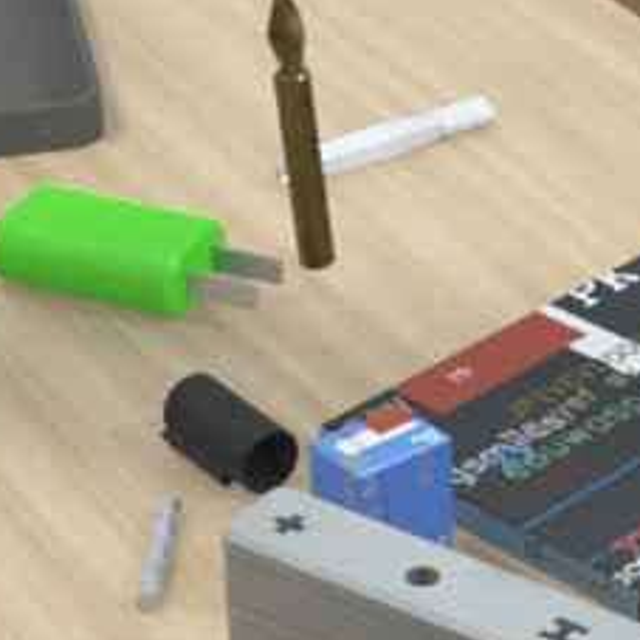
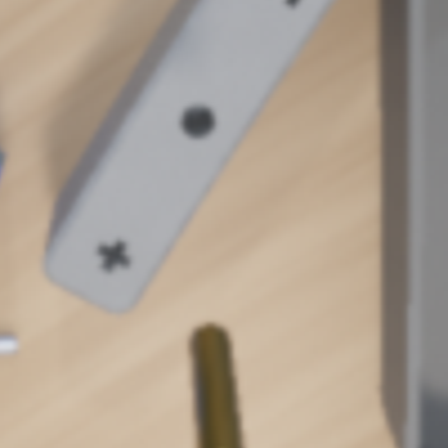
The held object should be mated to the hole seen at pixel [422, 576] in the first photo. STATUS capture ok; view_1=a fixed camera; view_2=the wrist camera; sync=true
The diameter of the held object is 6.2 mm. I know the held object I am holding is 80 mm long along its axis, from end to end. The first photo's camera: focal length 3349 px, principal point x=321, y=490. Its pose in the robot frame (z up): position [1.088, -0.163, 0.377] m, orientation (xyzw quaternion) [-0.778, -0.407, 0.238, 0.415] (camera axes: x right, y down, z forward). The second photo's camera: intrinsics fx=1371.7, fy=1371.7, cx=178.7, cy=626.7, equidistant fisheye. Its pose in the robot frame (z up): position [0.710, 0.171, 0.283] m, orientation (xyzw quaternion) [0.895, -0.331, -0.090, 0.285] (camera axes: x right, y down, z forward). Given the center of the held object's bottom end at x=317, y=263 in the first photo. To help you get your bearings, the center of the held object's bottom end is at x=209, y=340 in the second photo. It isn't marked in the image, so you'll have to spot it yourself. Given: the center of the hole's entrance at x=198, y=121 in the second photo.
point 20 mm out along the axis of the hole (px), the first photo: x=420, y=482
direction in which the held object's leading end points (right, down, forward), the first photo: [0.12, 0.84, 0.53]
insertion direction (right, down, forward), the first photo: [0.03, 0.84, 0.54]
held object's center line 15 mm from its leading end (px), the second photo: x=214, y=392
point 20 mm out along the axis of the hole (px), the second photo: x=202, y=149
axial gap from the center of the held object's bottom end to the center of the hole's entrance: 63.2 mm
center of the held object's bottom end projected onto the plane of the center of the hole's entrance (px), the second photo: x=193, y=209
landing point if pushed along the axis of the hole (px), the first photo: x=329, y=571

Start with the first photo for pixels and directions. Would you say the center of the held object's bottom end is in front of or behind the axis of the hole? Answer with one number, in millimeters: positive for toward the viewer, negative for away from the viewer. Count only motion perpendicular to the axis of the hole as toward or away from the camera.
-2.7

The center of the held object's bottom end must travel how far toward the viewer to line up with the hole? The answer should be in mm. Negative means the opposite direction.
+2.7

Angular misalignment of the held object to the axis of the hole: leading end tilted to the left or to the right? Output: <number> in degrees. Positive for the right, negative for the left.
+5

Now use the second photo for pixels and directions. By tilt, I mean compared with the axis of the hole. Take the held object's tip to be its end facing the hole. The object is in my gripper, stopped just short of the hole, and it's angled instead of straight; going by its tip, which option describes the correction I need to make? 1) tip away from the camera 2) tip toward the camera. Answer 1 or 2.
1

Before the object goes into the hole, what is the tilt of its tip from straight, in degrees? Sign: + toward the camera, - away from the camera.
+5°

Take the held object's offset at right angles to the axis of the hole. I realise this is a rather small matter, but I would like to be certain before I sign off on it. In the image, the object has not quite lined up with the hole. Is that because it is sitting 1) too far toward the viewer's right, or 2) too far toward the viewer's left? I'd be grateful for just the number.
2

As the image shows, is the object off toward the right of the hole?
No

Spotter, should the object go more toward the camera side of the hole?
Yes

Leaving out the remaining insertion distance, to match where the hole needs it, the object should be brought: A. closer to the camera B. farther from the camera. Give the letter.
A
